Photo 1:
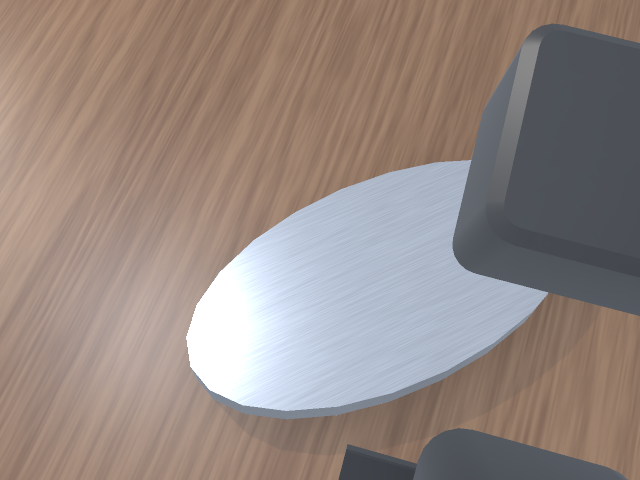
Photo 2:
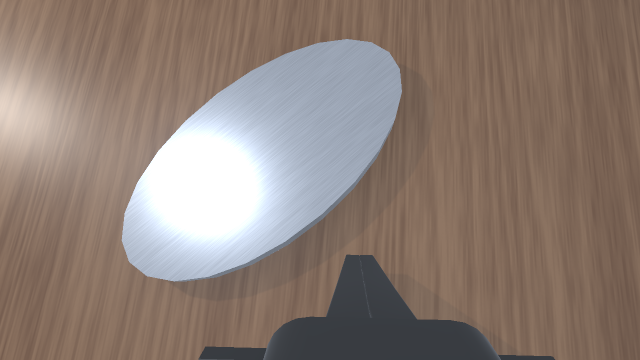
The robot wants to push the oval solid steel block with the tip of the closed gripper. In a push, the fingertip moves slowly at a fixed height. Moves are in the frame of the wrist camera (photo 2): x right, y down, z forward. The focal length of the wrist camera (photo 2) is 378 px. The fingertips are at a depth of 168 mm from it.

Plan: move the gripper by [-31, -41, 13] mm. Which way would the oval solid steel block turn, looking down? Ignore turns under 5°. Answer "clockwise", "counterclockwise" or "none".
none

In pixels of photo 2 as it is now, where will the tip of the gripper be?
[290, 177]

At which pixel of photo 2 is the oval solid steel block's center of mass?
[269, 154]

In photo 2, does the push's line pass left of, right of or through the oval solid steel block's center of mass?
Through it

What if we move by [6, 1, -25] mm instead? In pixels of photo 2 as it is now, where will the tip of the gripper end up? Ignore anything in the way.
[382, 287]
